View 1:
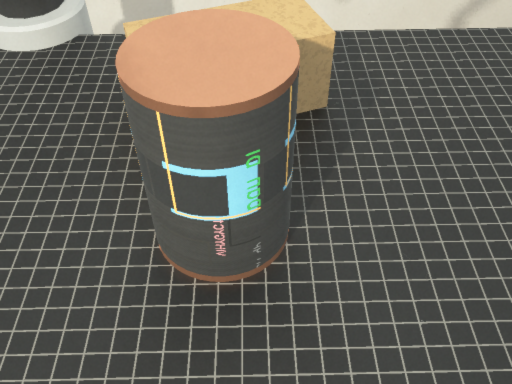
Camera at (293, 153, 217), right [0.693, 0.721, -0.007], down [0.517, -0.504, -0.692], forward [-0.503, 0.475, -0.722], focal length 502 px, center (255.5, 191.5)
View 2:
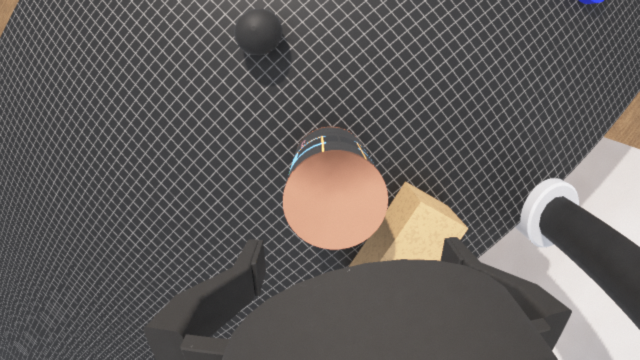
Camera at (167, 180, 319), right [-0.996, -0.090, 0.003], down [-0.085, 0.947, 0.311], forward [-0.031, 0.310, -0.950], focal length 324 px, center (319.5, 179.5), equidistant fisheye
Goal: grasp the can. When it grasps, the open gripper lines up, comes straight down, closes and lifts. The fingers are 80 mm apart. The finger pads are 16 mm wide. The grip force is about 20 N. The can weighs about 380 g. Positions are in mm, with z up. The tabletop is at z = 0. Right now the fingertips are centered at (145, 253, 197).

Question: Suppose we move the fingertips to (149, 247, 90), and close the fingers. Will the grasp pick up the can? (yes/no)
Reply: yes
